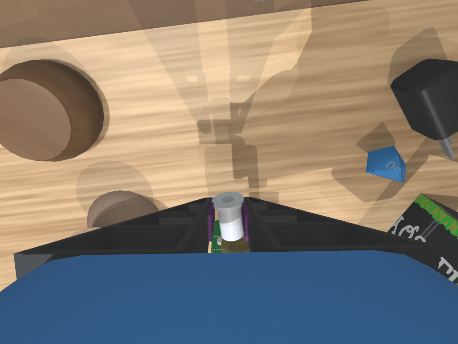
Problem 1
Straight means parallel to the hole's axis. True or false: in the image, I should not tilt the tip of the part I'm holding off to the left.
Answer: False
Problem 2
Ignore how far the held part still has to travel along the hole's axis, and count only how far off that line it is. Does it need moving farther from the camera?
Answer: No.
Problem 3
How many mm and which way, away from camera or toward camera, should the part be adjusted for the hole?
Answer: 1.7 mm toward the camera.
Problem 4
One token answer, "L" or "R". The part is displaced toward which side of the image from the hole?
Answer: L
